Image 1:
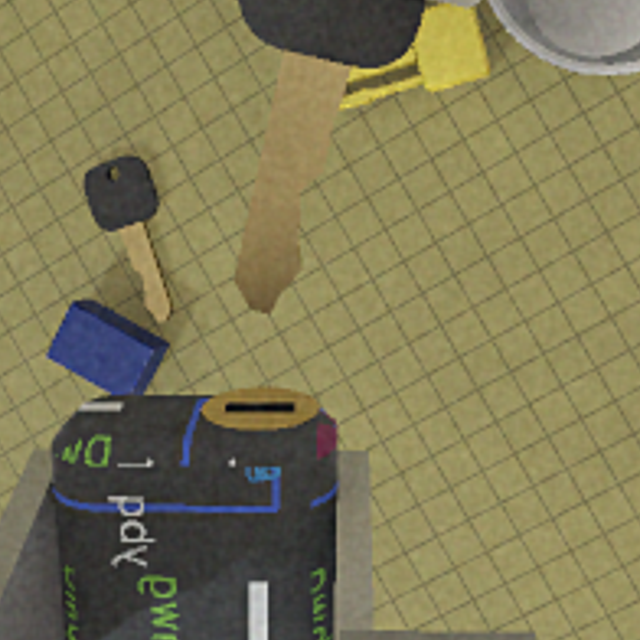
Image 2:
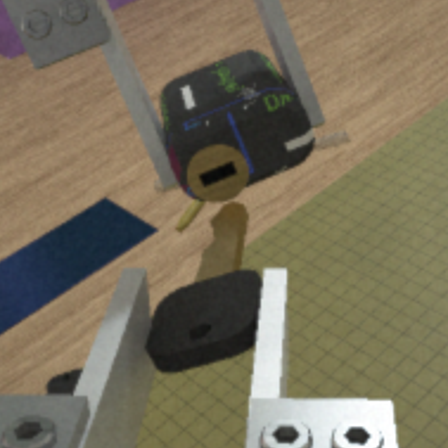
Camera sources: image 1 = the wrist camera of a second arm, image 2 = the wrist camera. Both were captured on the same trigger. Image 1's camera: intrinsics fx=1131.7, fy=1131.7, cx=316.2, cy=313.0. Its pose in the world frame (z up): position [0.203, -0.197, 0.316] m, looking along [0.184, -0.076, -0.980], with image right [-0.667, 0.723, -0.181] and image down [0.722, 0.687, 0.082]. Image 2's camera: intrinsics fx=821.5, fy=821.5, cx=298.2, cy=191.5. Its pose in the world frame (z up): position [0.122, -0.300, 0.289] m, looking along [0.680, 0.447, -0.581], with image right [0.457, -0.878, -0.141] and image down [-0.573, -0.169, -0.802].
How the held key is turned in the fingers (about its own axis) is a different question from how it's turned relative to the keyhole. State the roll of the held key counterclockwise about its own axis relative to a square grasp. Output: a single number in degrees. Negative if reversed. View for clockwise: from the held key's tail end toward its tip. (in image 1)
20

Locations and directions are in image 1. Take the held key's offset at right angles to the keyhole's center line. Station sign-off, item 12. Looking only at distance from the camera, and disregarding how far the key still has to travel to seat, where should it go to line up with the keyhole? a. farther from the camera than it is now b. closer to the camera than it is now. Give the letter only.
b

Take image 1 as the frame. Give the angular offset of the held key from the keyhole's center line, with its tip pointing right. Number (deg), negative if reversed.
-13

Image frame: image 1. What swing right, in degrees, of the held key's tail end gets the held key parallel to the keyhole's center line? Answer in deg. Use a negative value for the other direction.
-13

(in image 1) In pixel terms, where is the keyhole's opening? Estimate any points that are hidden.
(260, 407)

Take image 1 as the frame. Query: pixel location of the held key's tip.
(261, 309)

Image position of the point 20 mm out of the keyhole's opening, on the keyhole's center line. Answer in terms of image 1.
(256, 238)

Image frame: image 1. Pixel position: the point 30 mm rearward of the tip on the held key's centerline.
(320, 50)

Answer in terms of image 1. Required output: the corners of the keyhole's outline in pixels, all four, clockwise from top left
(227, 402), (296, 402), (294, 413), (223, 412)

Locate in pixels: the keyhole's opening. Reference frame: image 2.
(218, 174)

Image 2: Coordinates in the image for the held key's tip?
(230, 208)

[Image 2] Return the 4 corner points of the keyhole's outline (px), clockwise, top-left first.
(198, 174), (232, 160), (237, 173), (203, 187)

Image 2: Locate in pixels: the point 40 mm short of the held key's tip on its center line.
(207, 322)

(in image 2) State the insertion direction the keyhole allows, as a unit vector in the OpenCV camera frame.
[-0.20, -0.37, 0.91]

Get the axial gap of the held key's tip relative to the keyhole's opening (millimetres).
10.7 mm

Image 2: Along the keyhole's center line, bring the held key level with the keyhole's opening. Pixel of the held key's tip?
(224, 189)

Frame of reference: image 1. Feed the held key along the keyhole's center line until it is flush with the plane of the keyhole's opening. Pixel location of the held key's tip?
(263, 395)
